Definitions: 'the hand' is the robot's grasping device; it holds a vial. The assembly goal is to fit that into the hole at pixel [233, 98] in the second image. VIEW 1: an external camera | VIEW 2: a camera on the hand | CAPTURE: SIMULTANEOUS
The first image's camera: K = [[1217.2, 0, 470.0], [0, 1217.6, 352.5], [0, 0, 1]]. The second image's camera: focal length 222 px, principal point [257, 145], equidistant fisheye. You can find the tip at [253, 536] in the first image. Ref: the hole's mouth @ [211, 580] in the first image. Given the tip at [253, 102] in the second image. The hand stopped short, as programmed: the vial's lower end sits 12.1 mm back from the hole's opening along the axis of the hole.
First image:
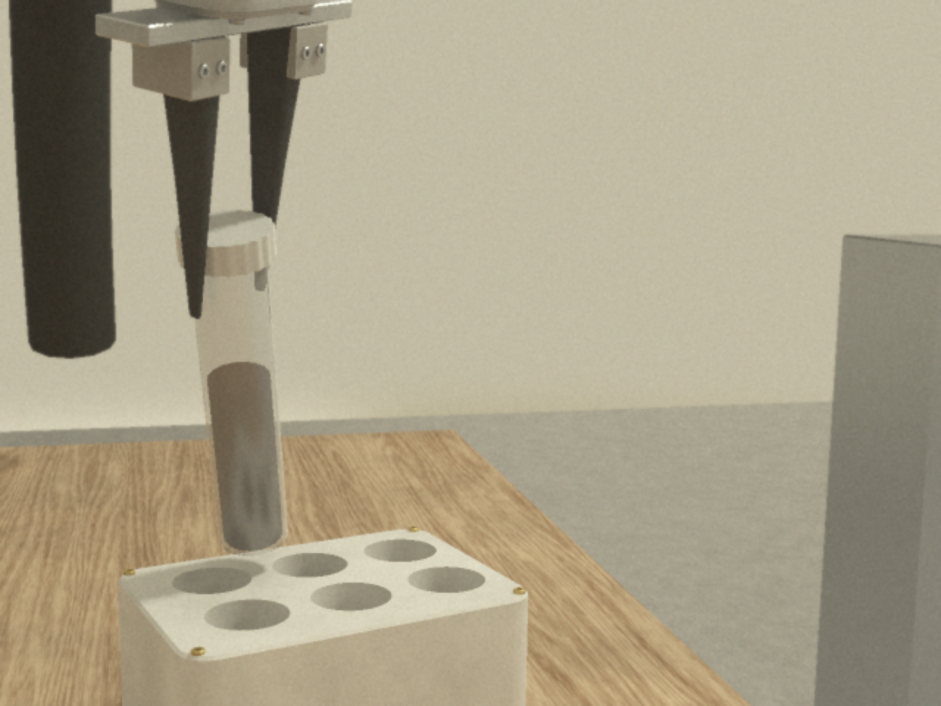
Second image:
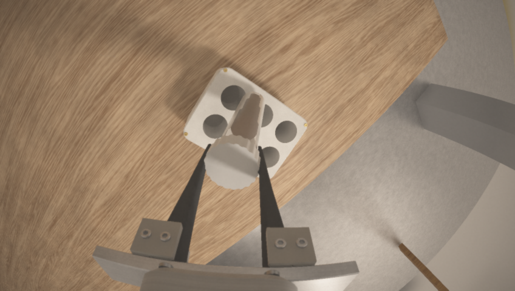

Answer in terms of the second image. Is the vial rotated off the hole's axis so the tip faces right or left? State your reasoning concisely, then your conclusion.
Tip at [253, 102]
50 mm back along its center line: [247, 119]
If it were straight, that would be at [264, 111]
The difference has a component of 16.5 px left
At about 1.1 px/mm, that's 16.5 / 1.1 = 15.0 mm
Its rear end leans asin(15.0 / 50) = 17° that way, so its tip points right
So: right

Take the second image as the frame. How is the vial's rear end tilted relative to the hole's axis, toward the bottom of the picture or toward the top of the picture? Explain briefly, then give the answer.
Tip at [253, 102]
50 mm back along its center line: [247, 119]
If it were straight, that would be at [264, 111]
The difference has a component of 7.6 px toward the bottom of the picture
At about 1.09 px/mm, that's 7.6 / 1.09 = 7.0 mm
Its rear end leans asin(7.0 / 50) = 8° that way, so its tip points toward the top of the picture
So: down

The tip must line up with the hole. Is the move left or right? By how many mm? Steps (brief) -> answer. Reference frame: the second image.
Tip at [253, 102], hole at [233, 98]
Gap along the axis ≈ 12.1 mm
Pushed straight in, it lands at [251, 101]
Its miss has a component of 17.3 px right
Scale that way ≈ 0.86 px/mm
Offset = 17.3 / 0.86 = 20.1 mm
So: left, 20.1 mm

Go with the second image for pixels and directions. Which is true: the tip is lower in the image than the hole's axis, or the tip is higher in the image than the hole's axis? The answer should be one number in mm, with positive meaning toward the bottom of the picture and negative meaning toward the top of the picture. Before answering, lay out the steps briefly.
Tip at [253, 102], hole at [233, 98]
Gap along the axis ≈ 12.1 mm
Pushed straight in, it lands at [251, 101]
Its miss has a component of 4.0 px toward the bottom of the picture
Scale that way ≈ 0.86 px/mm
Offset = 4.0 / 0.86 = 4.7 mm
So: 4.7
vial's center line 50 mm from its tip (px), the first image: [243, 426]
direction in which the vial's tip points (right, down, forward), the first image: [-0.01, 0.88, 0.47]
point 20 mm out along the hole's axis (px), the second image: [235, 100]
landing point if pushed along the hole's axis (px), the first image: [253, 566]

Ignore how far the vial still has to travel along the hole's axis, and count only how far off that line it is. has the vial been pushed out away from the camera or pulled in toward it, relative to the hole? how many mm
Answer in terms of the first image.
pushed out away from the camera, 13.2 mm

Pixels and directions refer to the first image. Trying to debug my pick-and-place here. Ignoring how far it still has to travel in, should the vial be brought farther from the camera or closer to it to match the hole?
Closer
